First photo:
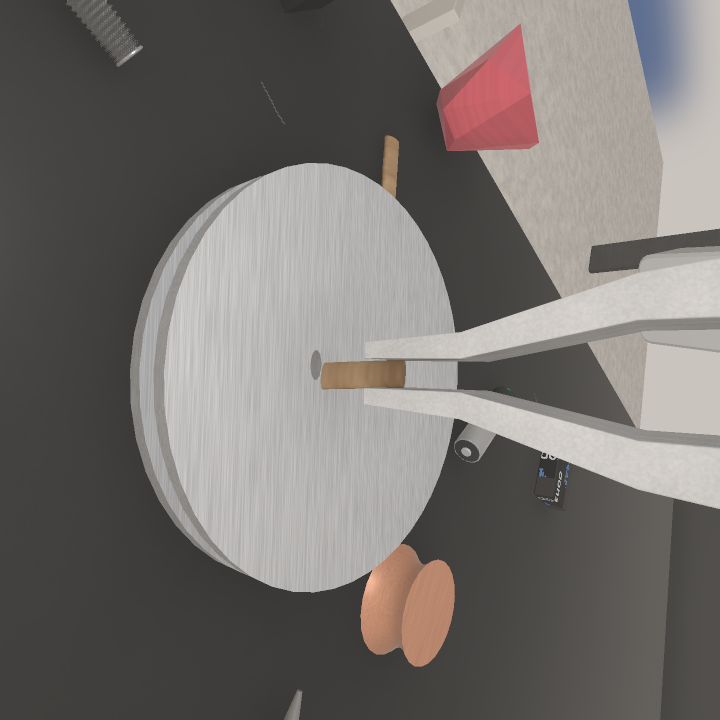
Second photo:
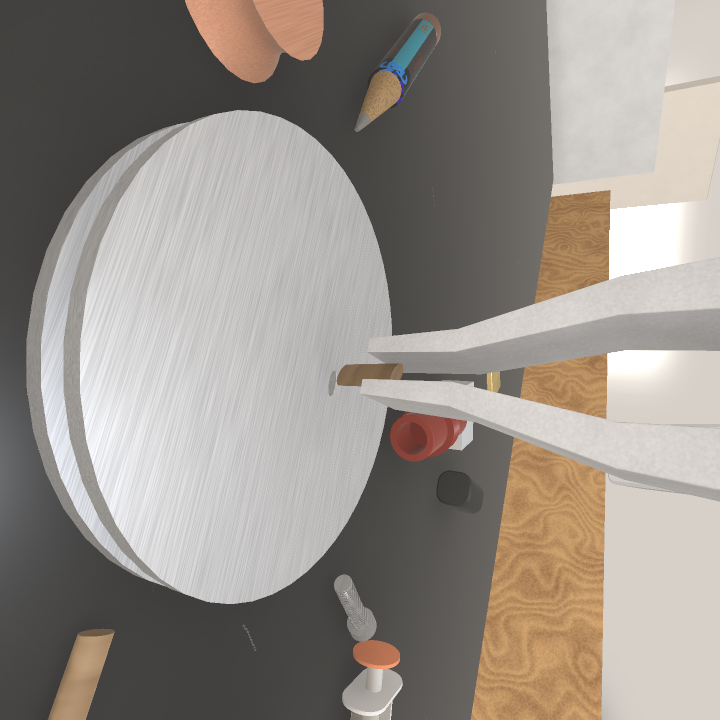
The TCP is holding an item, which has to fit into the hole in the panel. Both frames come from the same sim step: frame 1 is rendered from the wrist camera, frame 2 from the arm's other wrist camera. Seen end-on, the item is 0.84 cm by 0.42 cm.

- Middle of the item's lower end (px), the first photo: x=323, y=375
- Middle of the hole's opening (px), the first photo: x=316, y=364
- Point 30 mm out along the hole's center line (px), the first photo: x=397, y=366
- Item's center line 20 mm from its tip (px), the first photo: x=388, y=374
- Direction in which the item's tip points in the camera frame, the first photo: [-0.95, 0.04, 0.32]
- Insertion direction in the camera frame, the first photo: [-0.77, 0.01, 0.64]
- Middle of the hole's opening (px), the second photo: x=332, y=383
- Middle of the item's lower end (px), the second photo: x=343, y=374
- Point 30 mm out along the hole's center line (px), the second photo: x=416, y=389
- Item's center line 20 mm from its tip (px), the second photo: x=385, y=375
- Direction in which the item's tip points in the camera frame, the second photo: [-0.68, 0.03, 0.74]
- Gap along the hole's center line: 0.0035 m
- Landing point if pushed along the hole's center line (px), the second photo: x=334, y=374
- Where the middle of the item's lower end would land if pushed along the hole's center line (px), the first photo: x=315, y=375
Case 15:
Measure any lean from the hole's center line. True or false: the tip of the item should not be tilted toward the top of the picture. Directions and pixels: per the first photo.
False
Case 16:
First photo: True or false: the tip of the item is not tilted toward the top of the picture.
True
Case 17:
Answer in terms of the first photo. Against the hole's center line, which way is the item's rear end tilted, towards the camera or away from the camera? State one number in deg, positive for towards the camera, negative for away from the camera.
-21
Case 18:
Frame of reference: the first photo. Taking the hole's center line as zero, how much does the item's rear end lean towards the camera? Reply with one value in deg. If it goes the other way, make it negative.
-21
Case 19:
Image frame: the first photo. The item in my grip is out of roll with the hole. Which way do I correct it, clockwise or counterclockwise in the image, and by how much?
Counterclockwise, by 20°.
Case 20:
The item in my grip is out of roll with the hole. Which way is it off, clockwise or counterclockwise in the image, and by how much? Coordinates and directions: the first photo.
Clockwise, by 20°.
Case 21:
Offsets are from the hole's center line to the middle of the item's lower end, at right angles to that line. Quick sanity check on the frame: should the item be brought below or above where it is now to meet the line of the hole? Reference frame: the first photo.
Above
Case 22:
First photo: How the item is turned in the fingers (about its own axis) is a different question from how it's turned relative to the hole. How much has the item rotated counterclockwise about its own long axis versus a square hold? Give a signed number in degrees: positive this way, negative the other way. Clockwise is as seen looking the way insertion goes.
-21
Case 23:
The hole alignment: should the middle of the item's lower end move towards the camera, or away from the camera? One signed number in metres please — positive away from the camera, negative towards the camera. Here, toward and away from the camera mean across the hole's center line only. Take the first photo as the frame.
0.0002
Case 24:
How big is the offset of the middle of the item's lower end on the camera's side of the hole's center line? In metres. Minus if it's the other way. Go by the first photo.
0.0002
